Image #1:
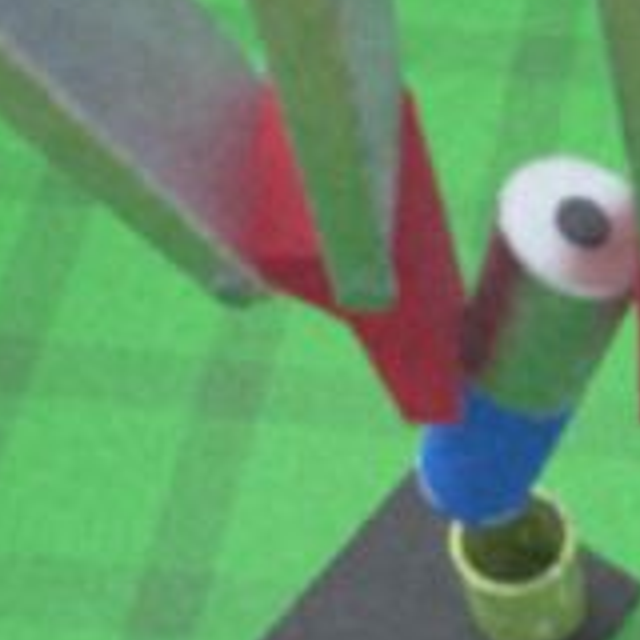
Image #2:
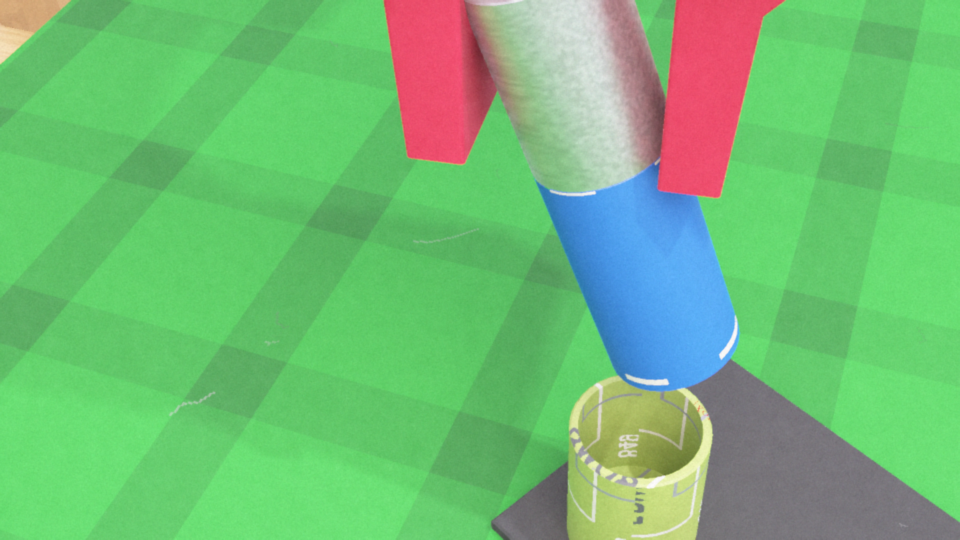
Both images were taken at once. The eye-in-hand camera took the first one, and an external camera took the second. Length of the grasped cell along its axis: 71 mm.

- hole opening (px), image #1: (512,536)
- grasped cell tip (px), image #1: (474,475)
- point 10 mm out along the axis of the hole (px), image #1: (506,512)
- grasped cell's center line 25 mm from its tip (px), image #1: (504,404)
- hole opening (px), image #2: (640,426)
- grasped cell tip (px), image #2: (674,344)
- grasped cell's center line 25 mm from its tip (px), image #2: (631,226)
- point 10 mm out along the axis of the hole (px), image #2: (643,390)
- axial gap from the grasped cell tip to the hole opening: 23 mm
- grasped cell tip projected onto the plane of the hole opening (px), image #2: (664,432)
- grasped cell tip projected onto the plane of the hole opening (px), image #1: (491,535)

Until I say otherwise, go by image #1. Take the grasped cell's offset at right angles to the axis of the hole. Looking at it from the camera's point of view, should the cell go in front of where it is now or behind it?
front

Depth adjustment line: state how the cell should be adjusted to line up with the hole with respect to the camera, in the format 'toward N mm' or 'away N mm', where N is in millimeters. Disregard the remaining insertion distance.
toward 1 mm

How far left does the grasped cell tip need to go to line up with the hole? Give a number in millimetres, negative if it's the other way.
-4

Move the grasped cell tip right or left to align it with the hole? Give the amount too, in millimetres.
4 mm right

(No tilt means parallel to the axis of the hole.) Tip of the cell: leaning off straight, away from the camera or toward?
Away

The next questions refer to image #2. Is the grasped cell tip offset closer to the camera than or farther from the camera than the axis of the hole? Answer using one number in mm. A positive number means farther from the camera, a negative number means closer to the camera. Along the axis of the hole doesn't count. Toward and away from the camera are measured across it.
-1
